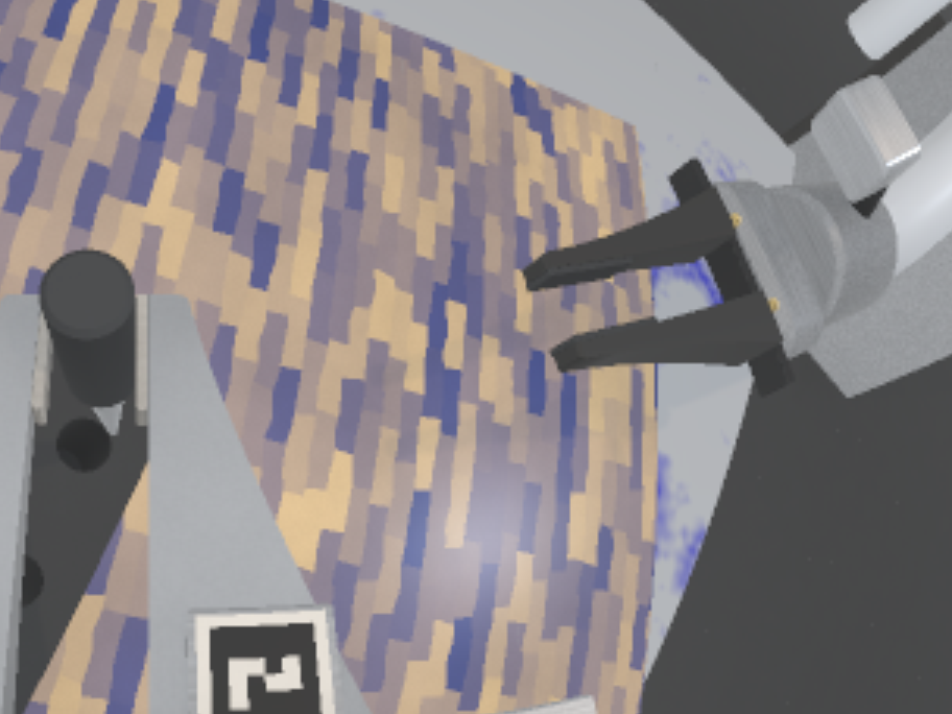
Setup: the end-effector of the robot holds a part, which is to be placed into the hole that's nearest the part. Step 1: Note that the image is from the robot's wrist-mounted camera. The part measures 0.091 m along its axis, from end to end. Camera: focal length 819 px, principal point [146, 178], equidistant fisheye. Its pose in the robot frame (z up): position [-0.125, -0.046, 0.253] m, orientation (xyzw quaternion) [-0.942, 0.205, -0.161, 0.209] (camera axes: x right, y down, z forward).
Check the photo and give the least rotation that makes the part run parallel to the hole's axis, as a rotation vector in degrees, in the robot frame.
[7, 11, 0]

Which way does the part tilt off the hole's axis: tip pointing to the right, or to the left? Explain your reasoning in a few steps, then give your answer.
Tip at [113, 432]
50 mm back along its center line: [102, 375]
If it were straight, that would be at [164, 382]
The difference has a component of 60.8 px to the left
At about 5.57 px/mm, that's 60.8 / 5.57 = 10.9 mm
Its tail end leans asin(10.9 / 50) = 13° that way, so its tip points to the right
Answer: right

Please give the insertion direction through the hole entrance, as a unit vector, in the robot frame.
[0.00, 0.00, -1.00]

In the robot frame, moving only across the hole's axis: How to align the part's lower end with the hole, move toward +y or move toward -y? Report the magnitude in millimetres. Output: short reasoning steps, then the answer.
Move to the right ≈ -5.1 mm, along [0.89, -0.47, 0.00]
Move toward the bottom of the picture ≈ 1.4 mm, along [-0.47, -0.89, 0.00]
y: -5.1 × -0.47 + 1.4 × -0.89 = 1.2 mm
Answer: +y, 1.2 mm
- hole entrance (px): [83, 445]
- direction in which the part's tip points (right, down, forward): [0.00, 0.49, 0.87]

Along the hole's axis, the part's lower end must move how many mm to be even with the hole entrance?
Hard to tell from nearly end-on: about 1 to 22 mm. A look from the side would help.
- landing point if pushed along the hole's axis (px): [104, 440]
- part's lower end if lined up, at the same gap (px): [91, 436]
